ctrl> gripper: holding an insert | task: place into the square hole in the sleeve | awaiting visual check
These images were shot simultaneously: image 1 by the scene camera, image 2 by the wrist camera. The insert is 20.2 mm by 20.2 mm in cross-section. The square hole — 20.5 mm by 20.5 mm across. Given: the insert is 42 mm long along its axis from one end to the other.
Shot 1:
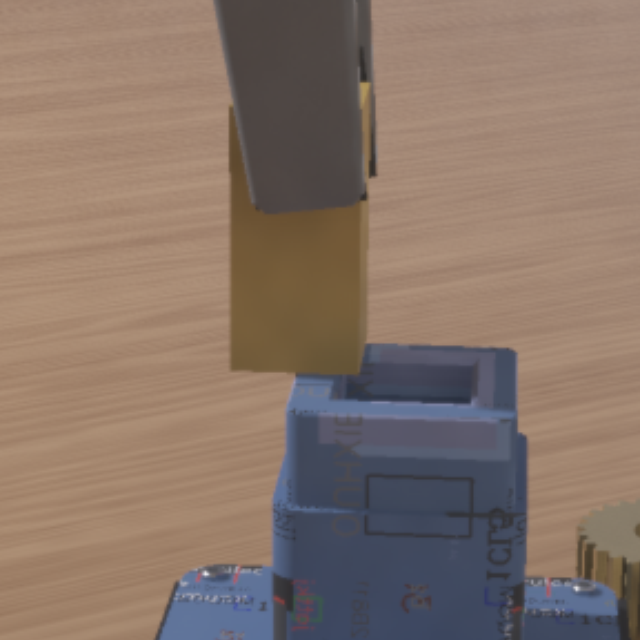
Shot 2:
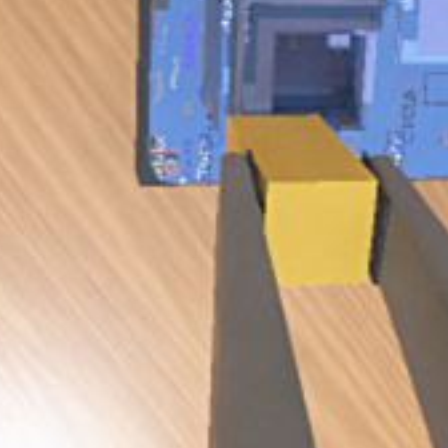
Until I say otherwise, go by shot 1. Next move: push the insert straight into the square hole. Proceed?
No. Move the insert 17 mm right and 11 mm closer to the camera. Then guide it straight in.
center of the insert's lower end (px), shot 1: [300, 352]
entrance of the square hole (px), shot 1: [406, 378]
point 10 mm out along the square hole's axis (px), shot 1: [407, 316]
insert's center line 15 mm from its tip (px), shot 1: [300, 263]
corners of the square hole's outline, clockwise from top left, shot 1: [345, 355], [473, 359], [470, 402], [335, 397]
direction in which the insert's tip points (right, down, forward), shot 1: [-0.01, 0.96, 0.28]
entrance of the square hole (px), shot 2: [320, 81]
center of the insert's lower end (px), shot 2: [270, 160]
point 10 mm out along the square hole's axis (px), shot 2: [332, 93]
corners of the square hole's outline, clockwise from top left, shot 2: [276, 35], [368, 35], [361, 126], [272, 127]
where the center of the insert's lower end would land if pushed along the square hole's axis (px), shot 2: [270, 159]
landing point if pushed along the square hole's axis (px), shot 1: [300, 353]
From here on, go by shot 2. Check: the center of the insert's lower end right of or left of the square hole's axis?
left
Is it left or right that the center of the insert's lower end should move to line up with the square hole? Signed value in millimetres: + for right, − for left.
10
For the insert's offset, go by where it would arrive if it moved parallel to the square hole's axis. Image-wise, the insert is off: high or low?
Low
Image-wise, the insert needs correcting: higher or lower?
Higher
